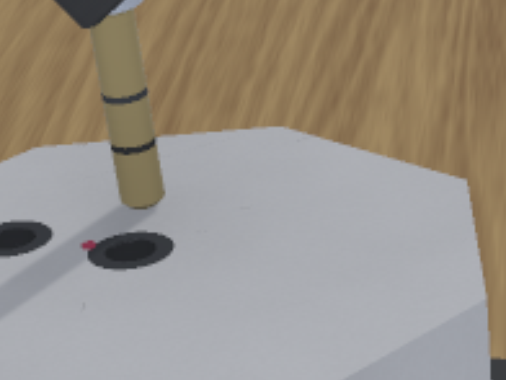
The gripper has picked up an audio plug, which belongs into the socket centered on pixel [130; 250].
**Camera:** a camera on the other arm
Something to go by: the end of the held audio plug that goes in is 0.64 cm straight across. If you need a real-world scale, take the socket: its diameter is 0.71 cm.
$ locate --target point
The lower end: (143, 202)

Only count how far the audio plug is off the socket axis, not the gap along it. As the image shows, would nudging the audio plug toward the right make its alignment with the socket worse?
Yes
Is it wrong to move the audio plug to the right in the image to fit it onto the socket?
Yes
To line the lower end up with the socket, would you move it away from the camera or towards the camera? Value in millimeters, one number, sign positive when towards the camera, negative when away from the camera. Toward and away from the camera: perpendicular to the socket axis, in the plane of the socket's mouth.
+15.1
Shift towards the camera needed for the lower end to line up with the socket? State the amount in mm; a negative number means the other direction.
+15.1
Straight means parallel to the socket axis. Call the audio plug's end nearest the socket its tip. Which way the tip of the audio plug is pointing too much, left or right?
It points too much to the right.
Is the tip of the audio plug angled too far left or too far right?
Too far right
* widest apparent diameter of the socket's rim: 52 px
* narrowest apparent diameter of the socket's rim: 22 px
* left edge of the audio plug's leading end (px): (128, 204)
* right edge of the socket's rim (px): (156, 247)
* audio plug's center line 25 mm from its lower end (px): (114, 36)
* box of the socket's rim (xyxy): [104, 239, 156, 262]
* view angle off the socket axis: 66°
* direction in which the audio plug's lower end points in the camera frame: [0.13, 0.85, 0.52]
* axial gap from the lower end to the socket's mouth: 0.3 mm
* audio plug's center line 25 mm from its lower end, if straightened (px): (120, 33)
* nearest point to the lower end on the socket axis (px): (130, 248)
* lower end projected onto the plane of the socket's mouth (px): (143, 204)
